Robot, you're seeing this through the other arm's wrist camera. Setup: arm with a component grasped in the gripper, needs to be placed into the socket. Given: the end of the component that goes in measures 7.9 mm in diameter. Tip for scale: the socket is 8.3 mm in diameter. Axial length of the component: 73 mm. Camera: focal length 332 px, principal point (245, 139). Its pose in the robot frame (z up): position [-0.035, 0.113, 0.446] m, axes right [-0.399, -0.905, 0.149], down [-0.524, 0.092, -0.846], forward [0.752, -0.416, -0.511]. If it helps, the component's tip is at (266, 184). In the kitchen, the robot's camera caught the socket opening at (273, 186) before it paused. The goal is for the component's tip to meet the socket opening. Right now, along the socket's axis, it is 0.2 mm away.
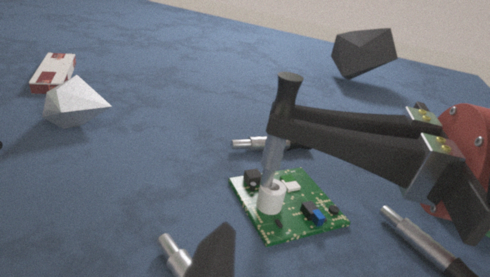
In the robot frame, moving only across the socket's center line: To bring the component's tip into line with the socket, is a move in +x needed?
No

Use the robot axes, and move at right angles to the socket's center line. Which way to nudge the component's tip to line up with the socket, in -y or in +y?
-y

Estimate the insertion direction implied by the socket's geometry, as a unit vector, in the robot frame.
[0.00, 0.00, -1.00]
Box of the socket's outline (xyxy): [267, 182, 279, 190]
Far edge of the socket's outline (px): (274, 182)
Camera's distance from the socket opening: 21.5 cm
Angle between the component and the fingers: 92°
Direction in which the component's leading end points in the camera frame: [-0.15, 0.86, 0.49]
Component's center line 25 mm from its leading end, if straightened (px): (273, 152)
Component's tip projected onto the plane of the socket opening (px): (265, 184)
